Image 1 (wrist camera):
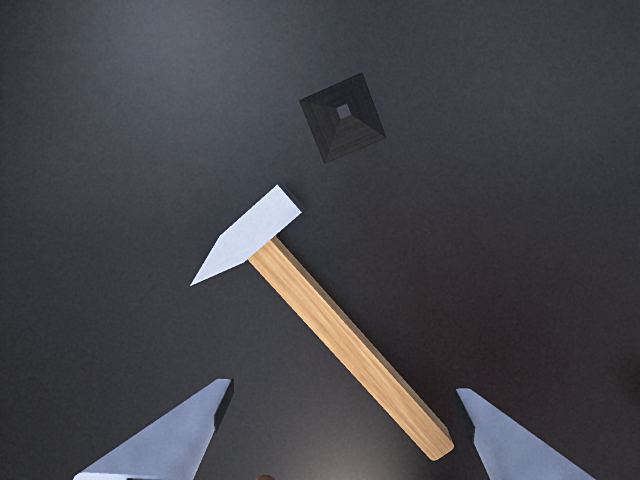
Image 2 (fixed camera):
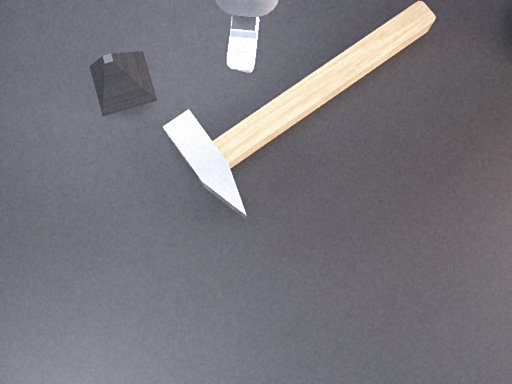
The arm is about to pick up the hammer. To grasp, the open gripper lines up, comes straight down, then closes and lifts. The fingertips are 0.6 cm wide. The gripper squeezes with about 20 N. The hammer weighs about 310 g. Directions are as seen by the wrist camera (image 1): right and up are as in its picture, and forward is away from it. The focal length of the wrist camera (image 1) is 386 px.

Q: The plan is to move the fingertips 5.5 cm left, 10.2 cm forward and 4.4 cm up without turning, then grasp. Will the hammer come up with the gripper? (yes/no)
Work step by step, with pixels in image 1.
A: Open fingertips: (181, 252) and (303, 255)
Their height above the table: 3.1 cm
Way in: clear.
Between the pads: nothing. They close 0.9 cm short of it.
Answer: no

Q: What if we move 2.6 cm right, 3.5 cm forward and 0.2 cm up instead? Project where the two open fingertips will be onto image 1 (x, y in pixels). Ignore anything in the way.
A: (309, 352) and (484, 359)

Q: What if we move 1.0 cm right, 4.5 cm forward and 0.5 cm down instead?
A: (276, 361) and (440, 367)

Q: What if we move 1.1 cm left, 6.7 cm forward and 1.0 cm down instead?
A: (242, 357) and (387, 362)

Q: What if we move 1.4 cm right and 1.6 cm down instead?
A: (273, 430) and (492, 440)
